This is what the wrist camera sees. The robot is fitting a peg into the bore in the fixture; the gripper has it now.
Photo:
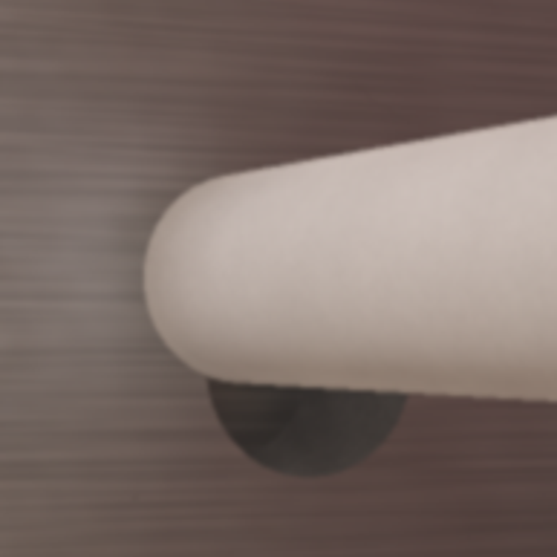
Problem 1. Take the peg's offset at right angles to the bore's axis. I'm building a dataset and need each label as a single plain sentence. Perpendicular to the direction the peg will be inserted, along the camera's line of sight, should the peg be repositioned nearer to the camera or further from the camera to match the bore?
It should be repositioned further from the camera.

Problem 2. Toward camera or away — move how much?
8.5 mm away from the camera.

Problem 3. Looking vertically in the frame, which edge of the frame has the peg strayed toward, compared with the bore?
The top edge

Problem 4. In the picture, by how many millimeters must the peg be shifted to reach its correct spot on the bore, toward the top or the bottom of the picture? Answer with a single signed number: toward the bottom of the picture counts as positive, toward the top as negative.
+10.1 mm
